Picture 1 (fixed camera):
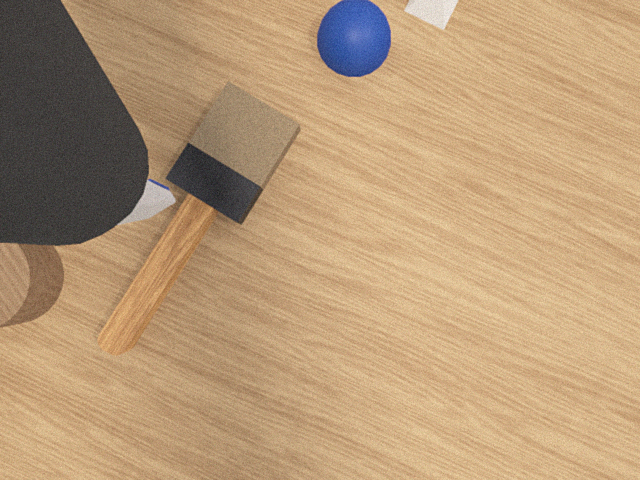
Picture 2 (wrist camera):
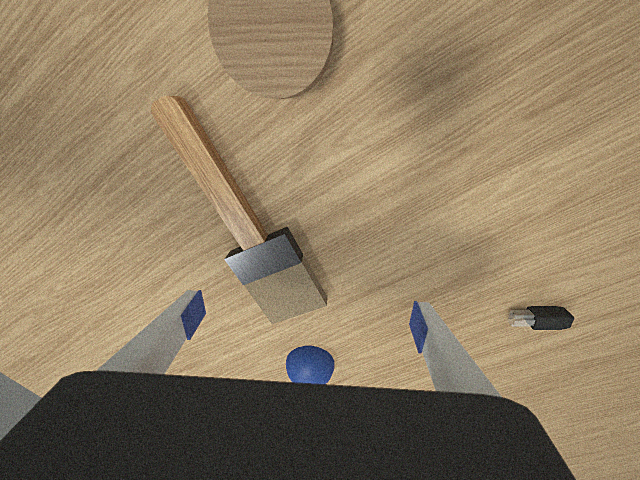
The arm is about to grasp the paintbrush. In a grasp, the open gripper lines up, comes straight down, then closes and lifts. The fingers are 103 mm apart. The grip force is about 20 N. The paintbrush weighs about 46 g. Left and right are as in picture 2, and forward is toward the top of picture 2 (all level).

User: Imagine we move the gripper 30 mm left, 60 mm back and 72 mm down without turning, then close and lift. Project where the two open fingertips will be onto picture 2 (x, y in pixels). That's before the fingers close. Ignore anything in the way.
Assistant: (219, 300) and (342, 307)

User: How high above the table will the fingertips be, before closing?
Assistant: 7 mm

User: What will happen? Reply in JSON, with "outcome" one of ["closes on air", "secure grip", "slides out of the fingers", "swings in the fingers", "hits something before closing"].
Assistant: {"outcome": "secure grip"}

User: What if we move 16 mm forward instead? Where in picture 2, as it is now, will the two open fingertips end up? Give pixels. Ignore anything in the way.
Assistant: (197, 274) and (416, 285)

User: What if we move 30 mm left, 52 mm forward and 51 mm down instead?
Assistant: (173, 172) and (350, 178)

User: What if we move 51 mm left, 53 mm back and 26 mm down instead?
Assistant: (161, 334) and (312, 343)

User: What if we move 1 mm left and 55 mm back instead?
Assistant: (220, 374) and (395, 385)

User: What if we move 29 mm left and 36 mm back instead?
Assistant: (167, 349) and (349, 360)

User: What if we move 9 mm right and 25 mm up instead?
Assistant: (200, 340) and (448, 354)

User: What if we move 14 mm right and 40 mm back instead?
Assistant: (241, 358) and (425, 369)

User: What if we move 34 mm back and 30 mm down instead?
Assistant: (233, 312) and (391, 320)
